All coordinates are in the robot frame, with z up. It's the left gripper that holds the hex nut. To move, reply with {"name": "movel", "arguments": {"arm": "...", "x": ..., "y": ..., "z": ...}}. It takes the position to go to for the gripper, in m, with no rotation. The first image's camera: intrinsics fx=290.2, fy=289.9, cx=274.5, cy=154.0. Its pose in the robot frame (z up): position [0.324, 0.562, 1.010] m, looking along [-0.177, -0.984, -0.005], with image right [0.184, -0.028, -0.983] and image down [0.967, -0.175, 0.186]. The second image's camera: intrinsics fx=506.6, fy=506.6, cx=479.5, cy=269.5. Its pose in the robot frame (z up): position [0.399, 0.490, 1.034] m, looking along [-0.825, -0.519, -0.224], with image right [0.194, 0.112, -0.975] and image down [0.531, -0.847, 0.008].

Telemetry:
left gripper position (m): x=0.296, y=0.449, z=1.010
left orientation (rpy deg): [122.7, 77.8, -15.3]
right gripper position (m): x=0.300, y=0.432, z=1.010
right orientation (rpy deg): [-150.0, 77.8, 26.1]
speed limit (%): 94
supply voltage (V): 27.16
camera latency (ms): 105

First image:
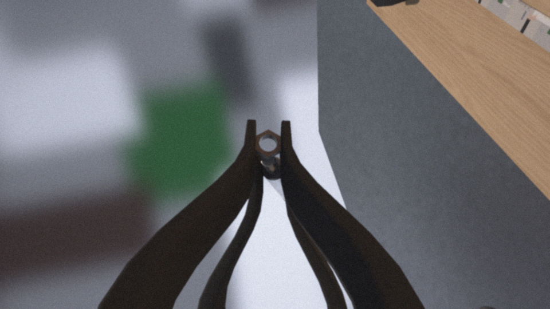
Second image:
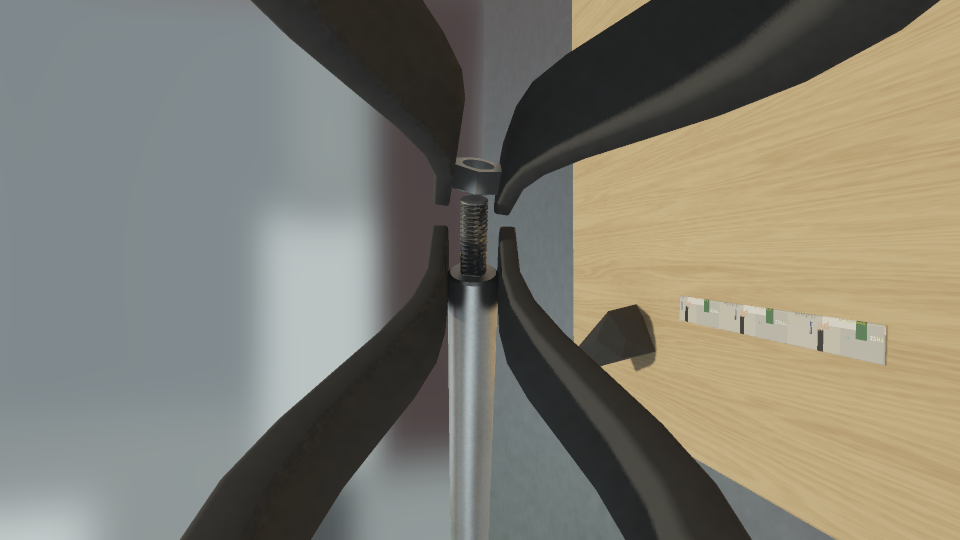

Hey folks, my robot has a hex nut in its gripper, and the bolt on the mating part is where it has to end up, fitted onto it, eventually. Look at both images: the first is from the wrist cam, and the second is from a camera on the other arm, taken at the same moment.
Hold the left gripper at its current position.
{"name": "movel", "arguments": {"arm": "left", "x": 0.296, "y": 0.449, "z": 1.010}}
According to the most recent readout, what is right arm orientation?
[-150.0, 77.8, 26.1]
